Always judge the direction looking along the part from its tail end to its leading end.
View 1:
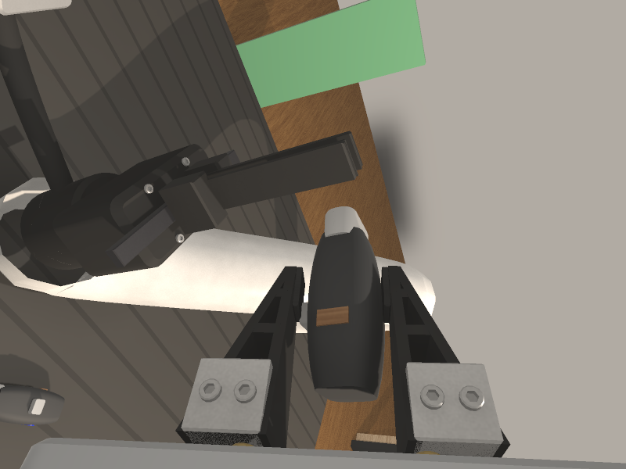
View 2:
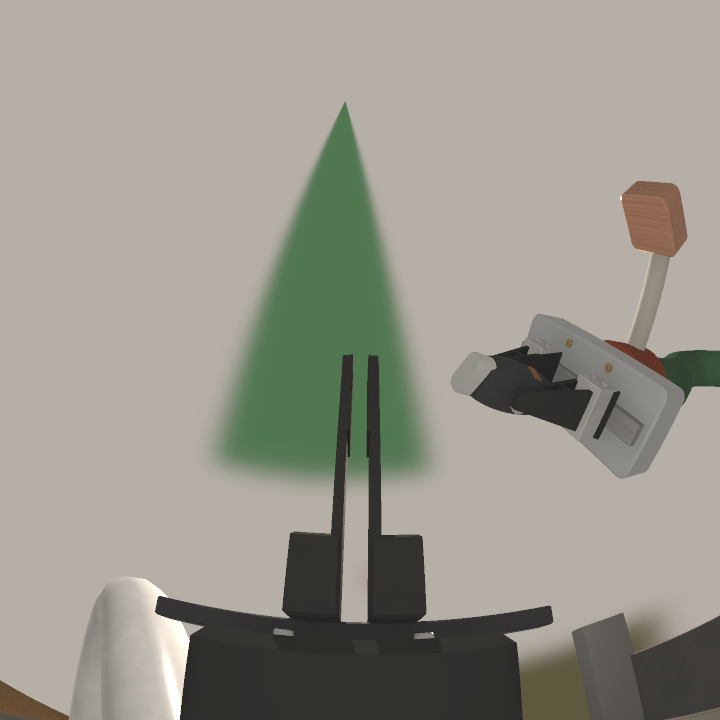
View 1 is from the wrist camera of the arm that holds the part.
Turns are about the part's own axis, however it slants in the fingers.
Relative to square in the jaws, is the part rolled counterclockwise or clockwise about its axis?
counterclockwise
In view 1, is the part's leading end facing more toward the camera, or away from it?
away
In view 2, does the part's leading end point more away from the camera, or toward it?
toward
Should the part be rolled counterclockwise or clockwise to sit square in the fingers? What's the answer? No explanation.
clockwise
